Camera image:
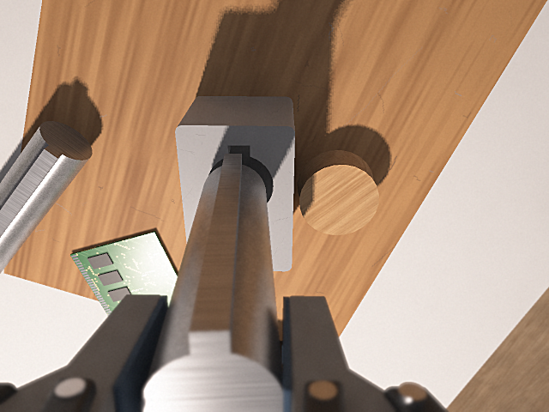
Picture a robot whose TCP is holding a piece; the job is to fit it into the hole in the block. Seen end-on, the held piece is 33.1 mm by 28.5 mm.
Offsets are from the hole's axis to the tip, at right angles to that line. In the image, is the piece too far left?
Yes

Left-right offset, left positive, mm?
1.9 mm

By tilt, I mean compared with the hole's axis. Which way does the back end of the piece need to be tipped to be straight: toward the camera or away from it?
The back end needs to be tipped away from the camera.

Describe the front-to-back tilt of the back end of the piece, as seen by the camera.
Leaning toward the camera

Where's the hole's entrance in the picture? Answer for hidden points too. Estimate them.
[240, 185]

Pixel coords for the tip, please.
[234, 193]

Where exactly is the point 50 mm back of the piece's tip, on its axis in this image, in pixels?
[229, 244]

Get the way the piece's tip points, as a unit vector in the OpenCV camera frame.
[-0.06, -0.36, 0.93]

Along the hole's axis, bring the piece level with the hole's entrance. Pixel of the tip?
[236, 185]
